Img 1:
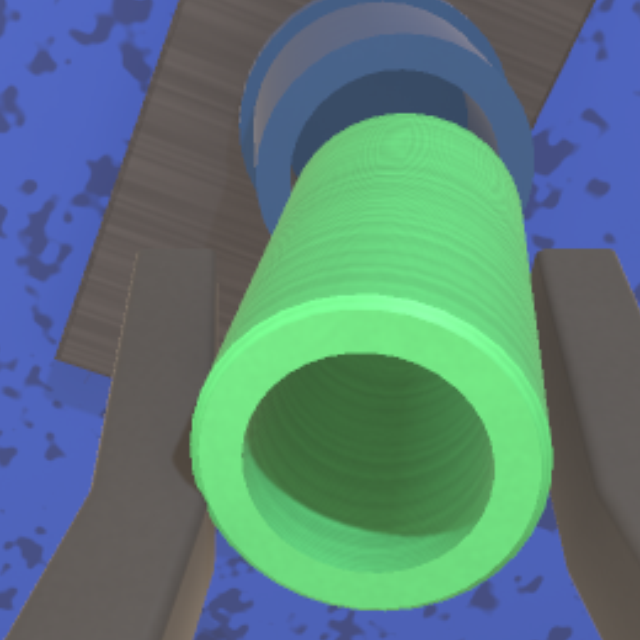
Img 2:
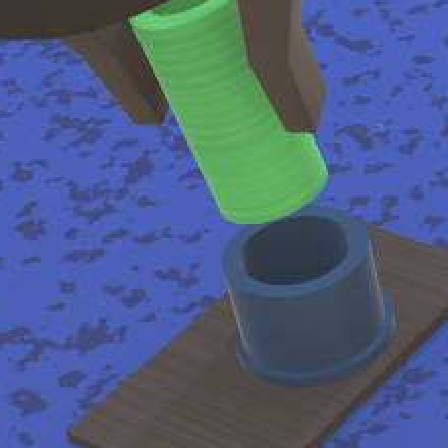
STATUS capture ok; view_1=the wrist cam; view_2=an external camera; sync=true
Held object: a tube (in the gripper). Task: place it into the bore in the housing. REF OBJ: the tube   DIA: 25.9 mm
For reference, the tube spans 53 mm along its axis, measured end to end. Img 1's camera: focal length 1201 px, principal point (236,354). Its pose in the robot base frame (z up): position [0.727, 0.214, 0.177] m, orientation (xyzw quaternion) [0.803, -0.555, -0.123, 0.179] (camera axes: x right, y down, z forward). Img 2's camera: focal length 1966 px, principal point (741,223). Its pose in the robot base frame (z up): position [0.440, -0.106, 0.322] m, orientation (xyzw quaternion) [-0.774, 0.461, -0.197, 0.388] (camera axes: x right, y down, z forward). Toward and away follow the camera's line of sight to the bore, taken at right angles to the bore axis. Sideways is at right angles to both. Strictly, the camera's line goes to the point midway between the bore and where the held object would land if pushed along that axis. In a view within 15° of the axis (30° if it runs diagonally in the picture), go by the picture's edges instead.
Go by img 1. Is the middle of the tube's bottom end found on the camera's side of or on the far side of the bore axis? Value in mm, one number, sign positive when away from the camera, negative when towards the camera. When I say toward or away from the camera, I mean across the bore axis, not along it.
0
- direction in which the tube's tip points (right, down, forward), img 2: [0.22, 0.78, 0.58]
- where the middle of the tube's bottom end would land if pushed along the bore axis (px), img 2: (289,251)
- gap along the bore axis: 19 mm
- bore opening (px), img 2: (295,249)
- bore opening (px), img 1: (394,174)
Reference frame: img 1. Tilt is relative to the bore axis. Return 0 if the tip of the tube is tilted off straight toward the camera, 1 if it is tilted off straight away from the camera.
1
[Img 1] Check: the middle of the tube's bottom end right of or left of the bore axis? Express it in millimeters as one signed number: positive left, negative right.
1
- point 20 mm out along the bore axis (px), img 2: (278,183)
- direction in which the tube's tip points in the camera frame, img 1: [0.17, -0.41, 0.89]
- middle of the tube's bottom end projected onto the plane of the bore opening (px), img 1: (384,180)
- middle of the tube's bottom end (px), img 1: (403,229)
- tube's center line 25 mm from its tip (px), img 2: (233,101)
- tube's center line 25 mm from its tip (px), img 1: (389,315)
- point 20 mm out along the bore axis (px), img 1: (416,227)
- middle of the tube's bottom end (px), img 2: (273,189)
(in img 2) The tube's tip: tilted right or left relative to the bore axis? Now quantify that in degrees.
9 deg right
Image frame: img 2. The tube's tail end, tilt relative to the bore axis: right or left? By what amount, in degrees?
9 deg left
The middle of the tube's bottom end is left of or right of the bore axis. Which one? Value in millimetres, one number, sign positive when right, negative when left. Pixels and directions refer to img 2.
-1
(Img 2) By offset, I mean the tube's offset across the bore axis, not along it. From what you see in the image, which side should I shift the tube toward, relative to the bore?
The right
